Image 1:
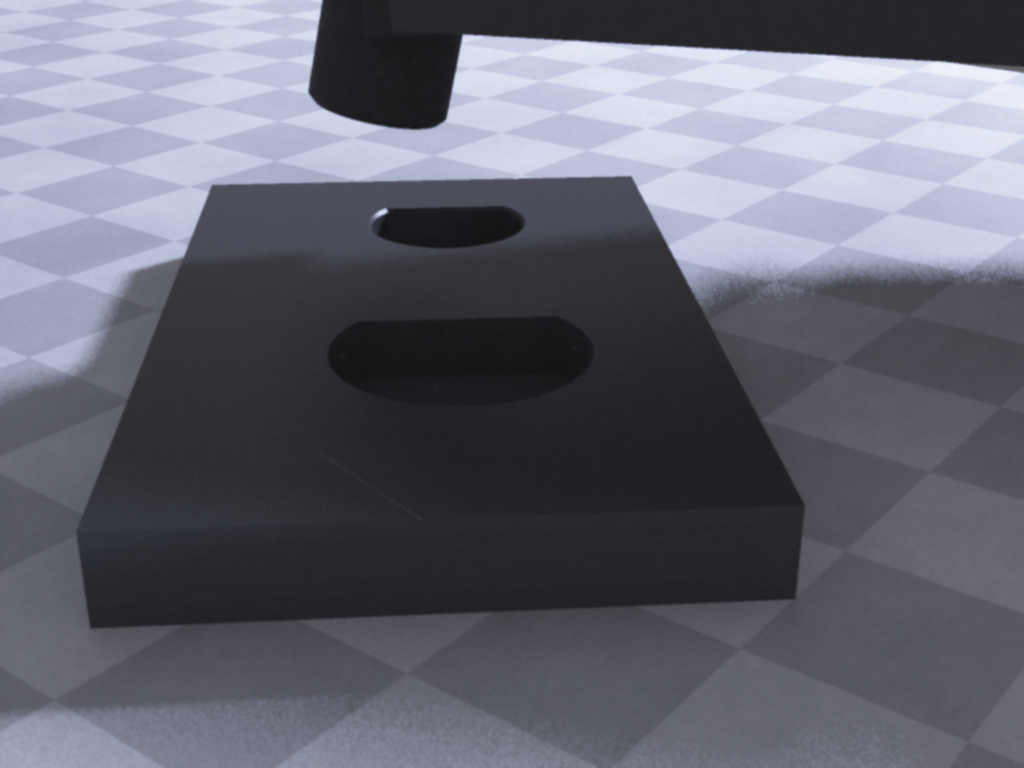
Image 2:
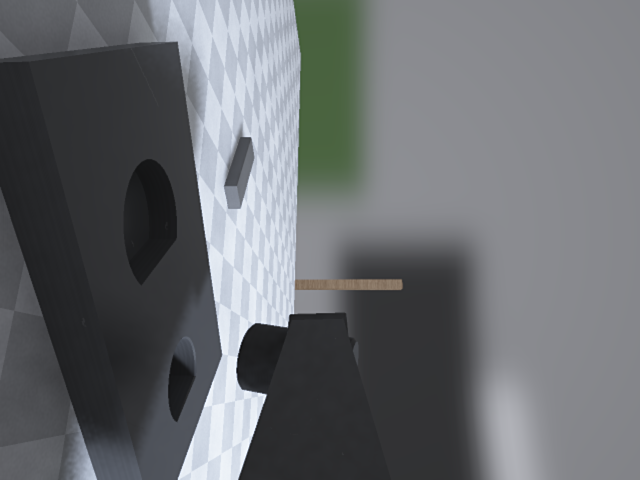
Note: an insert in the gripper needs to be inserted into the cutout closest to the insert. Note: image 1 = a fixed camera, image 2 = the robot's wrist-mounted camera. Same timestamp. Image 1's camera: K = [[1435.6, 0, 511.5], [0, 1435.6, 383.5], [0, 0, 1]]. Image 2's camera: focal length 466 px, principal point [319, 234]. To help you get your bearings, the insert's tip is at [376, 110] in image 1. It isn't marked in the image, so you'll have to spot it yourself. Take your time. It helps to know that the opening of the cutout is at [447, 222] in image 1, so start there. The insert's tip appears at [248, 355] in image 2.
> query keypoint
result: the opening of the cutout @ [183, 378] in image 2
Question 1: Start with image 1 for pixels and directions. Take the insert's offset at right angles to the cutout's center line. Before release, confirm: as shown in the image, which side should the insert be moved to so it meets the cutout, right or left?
Right
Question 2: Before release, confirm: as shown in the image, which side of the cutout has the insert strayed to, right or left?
Left
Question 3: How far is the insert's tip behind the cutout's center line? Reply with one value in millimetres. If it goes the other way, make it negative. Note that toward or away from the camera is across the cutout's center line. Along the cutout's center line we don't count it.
0
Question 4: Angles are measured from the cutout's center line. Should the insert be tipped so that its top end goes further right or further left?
left
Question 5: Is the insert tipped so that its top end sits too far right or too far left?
right
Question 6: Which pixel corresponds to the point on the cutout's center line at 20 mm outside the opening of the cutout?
[444, 111]
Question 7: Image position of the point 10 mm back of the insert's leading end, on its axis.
[387, 53]
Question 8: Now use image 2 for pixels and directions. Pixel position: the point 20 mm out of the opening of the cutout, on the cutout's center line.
[241, 378]
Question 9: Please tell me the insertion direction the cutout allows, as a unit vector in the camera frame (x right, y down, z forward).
[-1.00, 0.01, 0.05]
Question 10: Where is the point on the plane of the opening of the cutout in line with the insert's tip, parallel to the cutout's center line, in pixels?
[193, 355]
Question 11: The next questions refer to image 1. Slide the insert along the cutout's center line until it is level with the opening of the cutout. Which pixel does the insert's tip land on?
[381, 224]
